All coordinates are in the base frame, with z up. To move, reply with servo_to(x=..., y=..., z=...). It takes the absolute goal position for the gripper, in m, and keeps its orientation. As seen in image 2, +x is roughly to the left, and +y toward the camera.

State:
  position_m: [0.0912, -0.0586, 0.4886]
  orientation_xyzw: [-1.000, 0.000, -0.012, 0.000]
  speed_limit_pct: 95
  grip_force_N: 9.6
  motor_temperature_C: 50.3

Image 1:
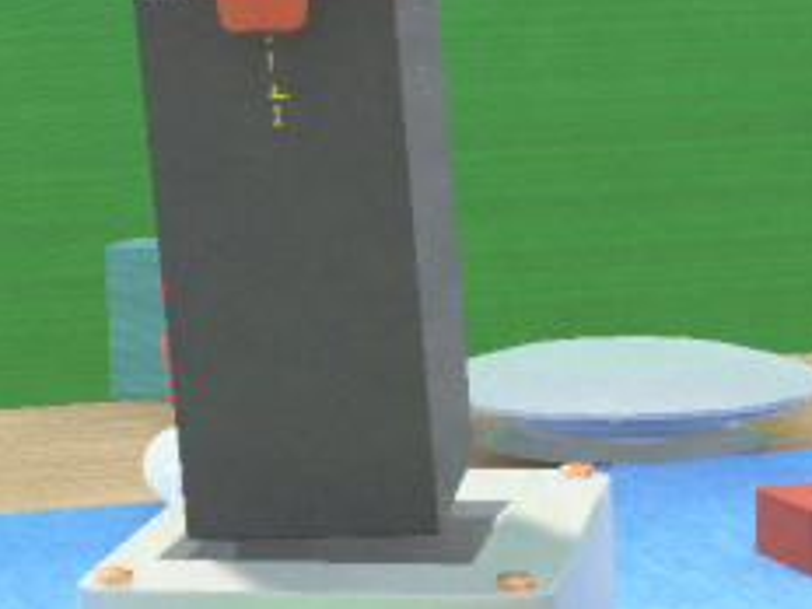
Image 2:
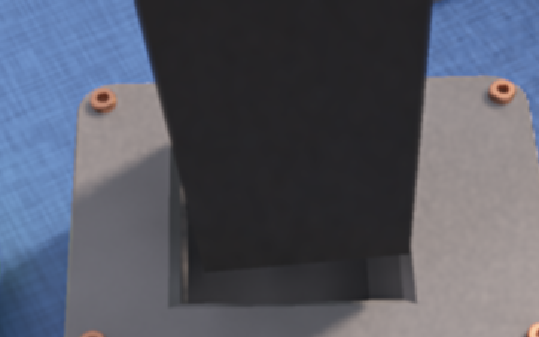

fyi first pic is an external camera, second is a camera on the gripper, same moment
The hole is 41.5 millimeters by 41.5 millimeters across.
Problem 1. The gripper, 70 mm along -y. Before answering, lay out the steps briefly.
Now at [0.0912, -0.0586, 0.4886]
Move by [0.0000, -0.0700, 0.0000]
x: 0.0912 + 0.0000 = 0.0912
y: -0.0586 - 0.0700 = -0.1286
z: 0.4886 + 0.0000 = 0.4886
Answer: servo_to(x=0.0912, y=-0.1286, z=0.4886)

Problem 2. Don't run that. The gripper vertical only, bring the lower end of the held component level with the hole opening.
servo_to(x=0.0912, y=-0.0586, z=0.4846)
